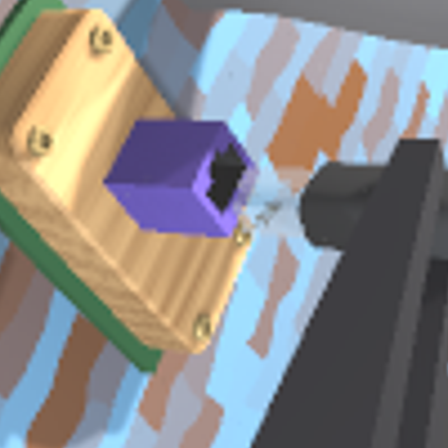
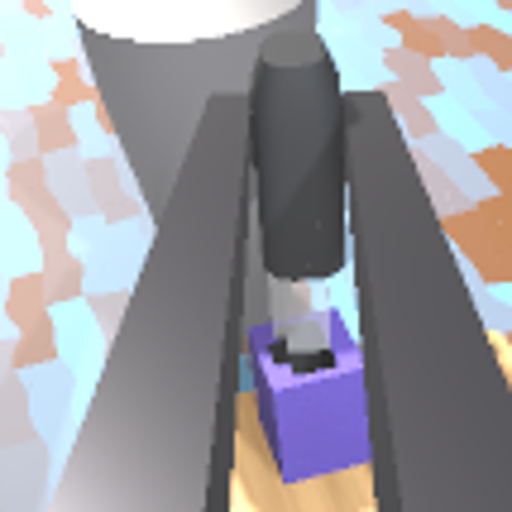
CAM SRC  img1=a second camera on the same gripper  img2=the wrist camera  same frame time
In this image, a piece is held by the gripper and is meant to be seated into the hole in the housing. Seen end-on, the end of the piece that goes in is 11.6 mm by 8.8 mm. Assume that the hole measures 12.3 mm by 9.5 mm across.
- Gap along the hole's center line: 7.9 mm
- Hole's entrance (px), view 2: (305, 347)
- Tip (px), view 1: (251, 199)
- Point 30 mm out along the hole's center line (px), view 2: (291, 197)
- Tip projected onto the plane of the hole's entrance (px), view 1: (217, 197)
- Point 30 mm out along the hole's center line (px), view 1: (361, 186)
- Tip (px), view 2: (309, 327)
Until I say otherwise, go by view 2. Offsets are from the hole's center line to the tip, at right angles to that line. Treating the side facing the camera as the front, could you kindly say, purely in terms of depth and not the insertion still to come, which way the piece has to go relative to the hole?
Toward the back
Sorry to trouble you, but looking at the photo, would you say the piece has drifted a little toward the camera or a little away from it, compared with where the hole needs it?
toward
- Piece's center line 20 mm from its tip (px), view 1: (344, 206)
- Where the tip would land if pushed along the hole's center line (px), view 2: (312, 364)
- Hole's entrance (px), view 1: (226, 179)
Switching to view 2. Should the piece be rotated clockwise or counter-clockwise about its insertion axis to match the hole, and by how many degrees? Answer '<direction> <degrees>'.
counter-clockwise 16
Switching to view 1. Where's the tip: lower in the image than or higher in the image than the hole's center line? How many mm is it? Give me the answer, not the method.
Lower, 3.4 mm
